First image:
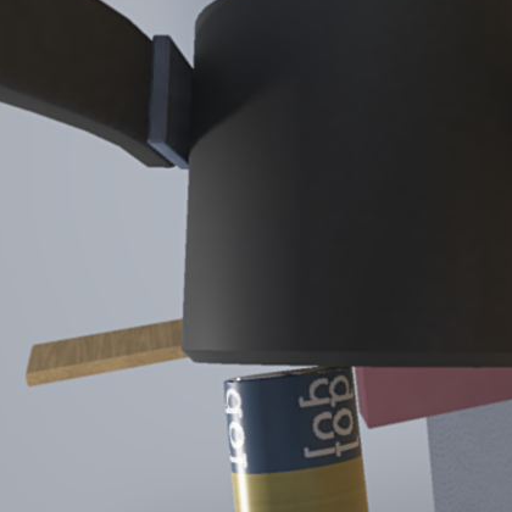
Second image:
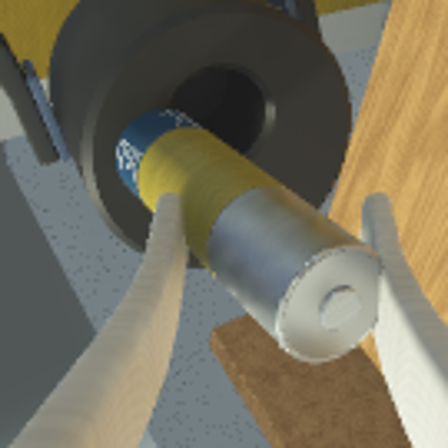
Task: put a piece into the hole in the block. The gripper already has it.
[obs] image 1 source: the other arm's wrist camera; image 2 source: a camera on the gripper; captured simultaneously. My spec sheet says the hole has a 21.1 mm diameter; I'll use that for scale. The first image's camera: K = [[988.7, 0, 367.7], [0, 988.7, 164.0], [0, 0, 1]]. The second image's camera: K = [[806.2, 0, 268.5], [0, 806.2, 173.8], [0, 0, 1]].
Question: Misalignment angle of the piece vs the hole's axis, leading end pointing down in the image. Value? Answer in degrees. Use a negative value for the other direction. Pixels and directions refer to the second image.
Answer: 1
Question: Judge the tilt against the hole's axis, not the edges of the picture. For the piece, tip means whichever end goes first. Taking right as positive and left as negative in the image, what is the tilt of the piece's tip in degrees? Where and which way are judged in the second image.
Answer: -7°
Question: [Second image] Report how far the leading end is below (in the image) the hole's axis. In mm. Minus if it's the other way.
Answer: 4.5
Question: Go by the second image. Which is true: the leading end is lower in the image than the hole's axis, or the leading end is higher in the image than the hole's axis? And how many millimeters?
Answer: 4.5 mm lower
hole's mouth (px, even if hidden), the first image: [389, 364]
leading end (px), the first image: [288, 371]
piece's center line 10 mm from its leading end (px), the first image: [295, 444]
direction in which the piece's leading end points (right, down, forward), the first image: [-0.12, -0.98, 0.17]
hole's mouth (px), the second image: [220, 120]
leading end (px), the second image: [158, 151]
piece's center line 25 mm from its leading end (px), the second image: [211, 197]
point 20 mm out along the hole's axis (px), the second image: [255, 155]
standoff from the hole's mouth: 1.2 mm
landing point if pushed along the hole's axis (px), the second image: [157, 149]
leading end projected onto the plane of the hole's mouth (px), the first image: [288, 363]
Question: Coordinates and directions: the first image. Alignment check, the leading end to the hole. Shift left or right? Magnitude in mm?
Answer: 14.3 mm right
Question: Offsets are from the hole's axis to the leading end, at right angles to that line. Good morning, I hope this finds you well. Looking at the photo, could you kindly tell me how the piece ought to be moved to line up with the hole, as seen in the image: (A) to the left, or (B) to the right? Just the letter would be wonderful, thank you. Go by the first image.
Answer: B
